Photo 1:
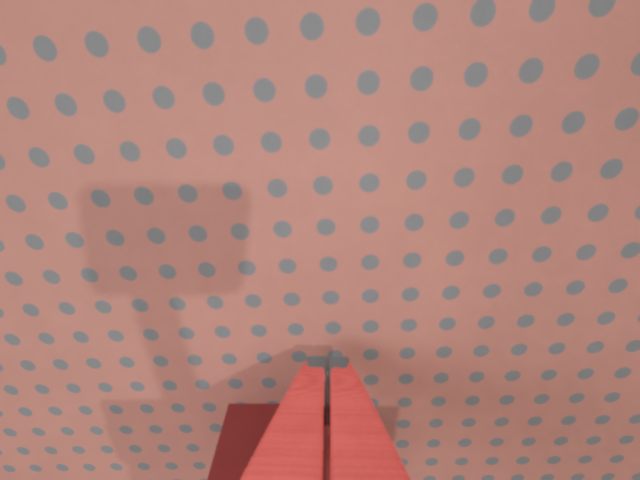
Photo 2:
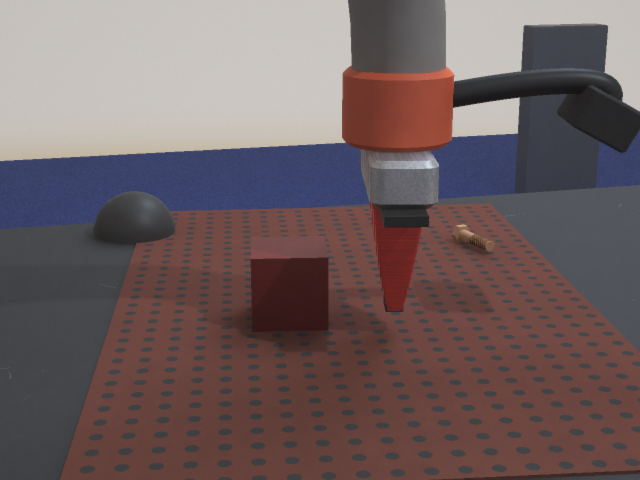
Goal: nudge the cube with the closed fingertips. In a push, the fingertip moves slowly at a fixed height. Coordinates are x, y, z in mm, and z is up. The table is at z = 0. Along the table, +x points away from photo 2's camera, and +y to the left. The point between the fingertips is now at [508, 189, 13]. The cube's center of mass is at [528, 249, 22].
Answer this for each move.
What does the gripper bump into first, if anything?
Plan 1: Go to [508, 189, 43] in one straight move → Nothing
